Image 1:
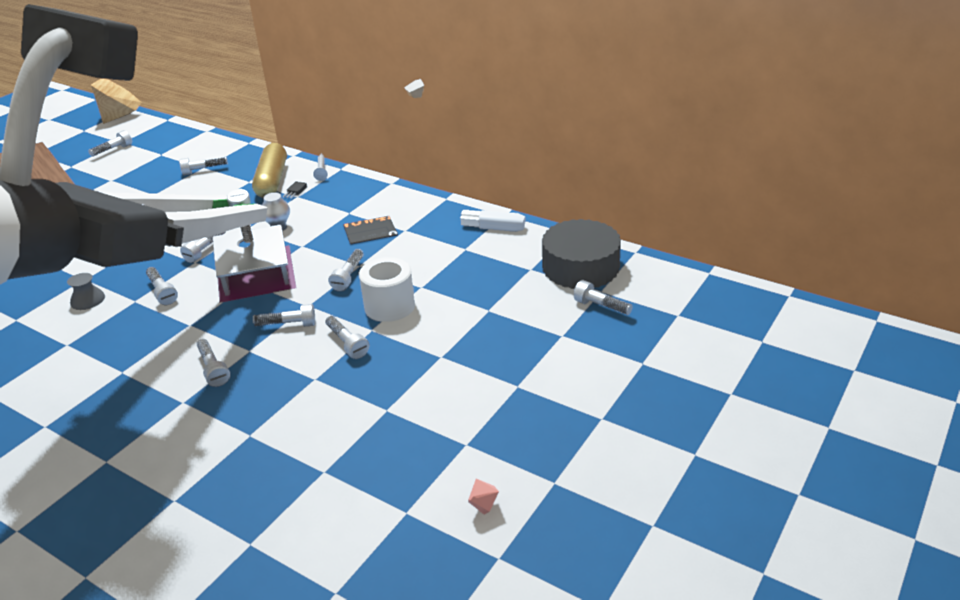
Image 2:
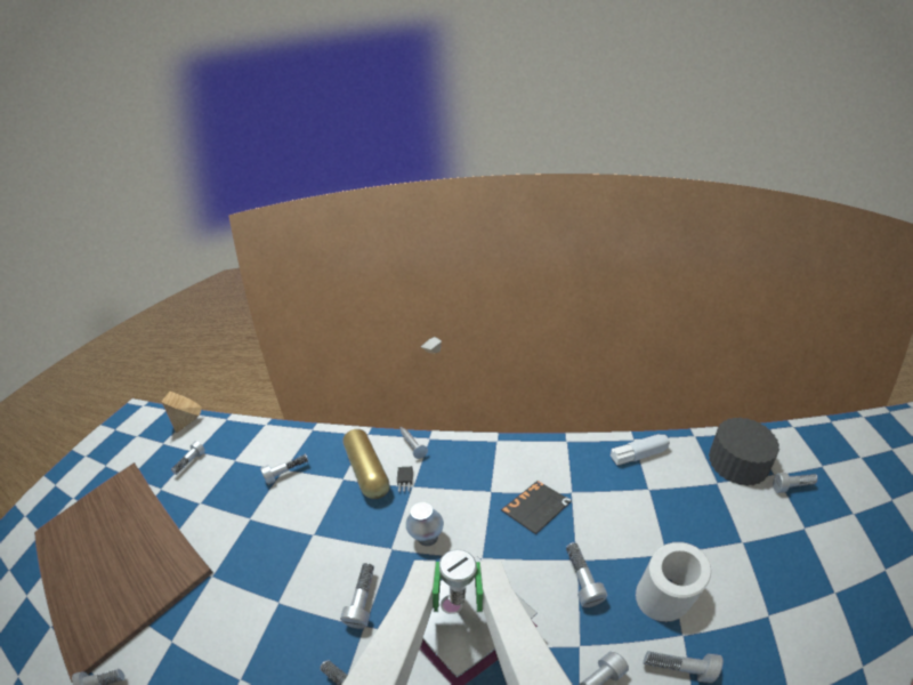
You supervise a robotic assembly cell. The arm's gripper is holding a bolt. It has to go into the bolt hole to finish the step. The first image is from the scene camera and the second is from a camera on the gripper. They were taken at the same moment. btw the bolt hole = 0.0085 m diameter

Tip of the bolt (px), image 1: (248, 239)
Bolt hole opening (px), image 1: (244, 242)
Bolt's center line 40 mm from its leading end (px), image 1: (237, 195)
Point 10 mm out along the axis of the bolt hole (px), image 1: (241, 232)
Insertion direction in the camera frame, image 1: [0.01, 0.73, 0.68]
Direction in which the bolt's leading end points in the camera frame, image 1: [0.01, 0.73, 0.69]
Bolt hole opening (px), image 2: (451, 604)
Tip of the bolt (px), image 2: (457, 598)
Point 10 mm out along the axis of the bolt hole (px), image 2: (451, 597)
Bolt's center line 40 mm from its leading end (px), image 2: (457, 564)
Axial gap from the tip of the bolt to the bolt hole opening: 2.0 mm
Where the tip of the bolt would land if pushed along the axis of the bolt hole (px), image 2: (457, 600)
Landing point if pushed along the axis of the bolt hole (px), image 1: (249, 241)
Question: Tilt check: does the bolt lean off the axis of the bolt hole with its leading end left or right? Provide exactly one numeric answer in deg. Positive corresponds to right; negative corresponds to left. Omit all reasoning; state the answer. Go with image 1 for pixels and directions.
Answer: 0
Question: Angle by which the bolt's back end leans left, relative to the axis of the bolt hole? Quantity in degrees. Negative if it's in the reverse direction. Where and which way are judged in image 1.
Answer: 0
